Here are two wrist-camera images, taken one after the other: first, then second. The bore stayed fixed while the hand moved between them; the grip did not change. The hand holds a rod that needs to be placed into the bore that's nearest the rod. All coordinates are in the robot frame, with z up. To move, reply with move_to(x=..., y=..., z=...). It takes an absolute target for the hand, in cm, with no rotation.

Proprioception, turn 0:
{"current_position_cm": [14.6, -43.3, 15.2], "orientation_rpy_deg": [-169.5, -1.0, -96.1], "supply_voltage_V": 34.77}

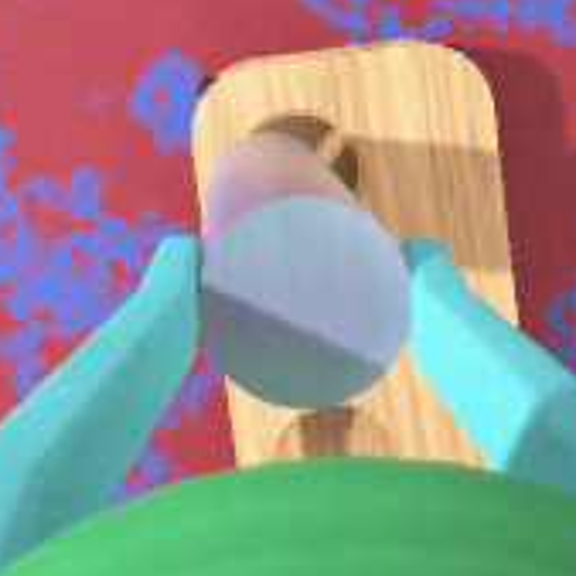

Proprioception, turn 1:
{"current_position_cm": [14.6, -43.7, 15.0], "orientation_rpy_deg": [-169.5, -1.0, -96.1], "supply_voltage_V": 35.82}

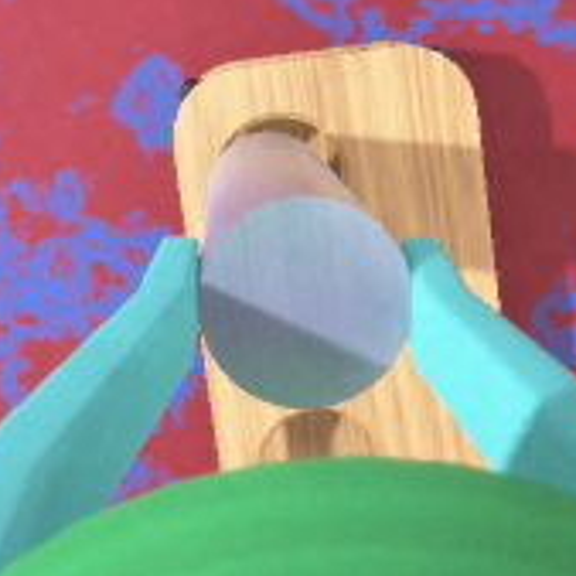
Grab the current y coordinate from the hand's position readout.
-43.7 cm
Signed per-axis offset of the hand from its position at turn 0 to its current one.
[0.0, -0.4, -0.2]
